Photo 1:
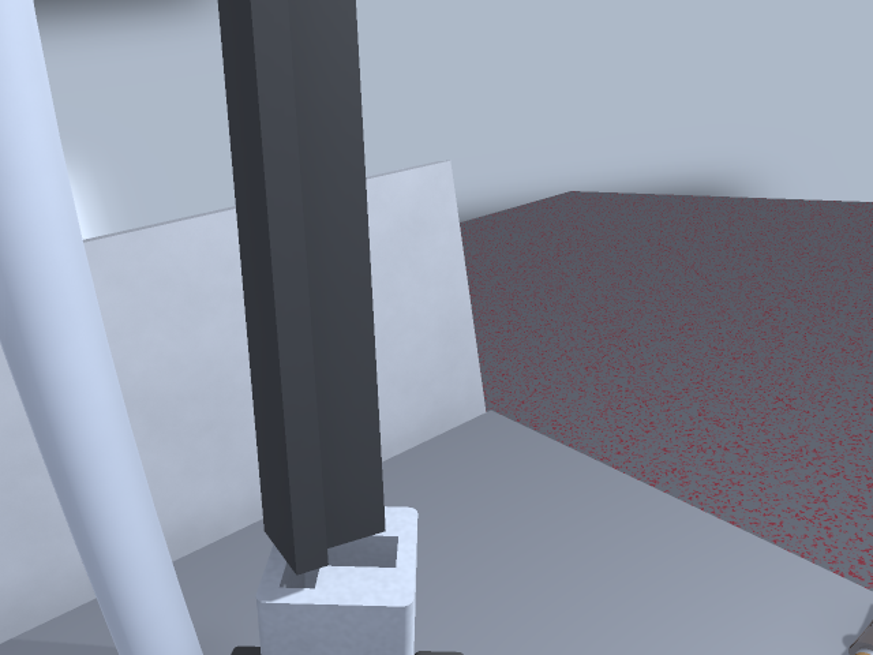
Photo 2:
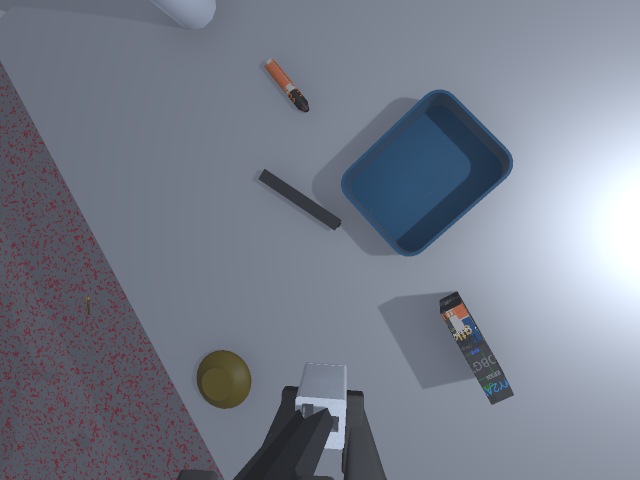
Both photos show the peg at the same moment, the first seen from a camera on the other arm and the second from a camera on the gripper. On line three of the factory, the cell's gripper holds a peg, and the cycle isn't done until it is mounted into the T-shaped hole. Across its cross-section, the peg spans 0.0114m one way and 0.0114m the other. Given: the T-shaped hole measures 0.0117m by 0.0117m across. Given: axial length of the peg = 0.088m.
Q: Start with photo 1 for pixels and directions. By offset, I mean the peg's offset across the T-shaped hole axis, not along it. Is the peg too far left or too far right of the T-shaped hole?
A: left

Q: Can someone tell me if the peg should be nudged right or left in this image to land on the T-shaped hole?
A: It should be nudged right.

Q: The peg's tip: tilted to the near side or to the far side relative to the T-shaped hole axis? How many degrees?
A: Near side, 12.7 degrees

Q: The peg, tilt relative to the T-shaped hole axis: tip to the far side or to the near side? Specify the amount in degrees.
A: Near side, 12.7 degrees

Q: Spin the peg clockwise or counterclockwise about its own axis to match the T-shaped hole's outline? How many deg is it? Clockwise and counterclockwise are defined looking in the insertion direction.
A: Clockwise, 30.7 degrees

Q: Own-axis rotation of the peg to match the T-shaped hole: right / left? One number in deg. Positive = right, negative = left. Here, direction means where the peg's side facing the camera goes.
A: -30.7

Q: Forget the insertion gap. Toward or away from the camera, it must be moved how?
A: Toward the camera

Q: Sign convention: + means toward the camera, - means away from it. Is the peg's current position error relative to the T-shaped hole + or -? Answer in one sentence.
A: The error is -.

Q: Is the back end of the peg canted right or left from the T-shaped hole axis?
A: Left

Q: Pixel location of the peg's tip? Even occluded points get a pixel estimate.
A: (329, 537)

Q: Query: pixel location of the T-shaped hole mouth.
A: (344, 550)

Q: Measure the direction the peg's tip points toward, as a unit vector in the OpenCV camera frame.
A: [0.04, 0.99, 0.16]

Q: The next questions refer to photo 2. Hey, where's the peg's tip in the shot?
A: (314, 422)

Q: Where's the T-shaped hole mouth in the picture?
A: (319, 423)

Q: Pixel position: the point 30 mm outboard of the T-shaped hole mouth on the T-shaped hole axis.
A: (313, 476)

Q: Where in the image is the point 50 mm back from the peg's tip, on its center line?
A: (283, 476)

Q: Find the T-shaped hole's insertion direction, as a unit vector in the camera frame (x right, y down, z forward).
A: [0.05, -0.06, 1.00]

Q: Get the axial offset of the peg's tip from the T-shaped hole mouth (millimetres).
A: 1.3 mm

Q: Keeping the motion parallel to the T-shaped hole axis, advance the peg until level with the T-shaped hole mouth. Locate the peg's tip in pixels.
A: (314, 421)

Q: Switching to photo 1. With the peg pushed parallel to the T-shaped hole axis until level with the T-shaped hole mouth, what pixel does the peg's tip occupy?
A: (330, 546)

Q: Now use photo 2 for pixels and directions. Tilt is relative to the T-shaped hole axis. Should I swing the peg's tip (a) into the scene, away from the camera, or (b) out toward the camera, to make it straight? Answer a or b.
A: b

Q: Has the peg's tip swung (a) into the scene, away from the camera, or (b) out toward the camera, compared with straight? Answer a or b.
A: a
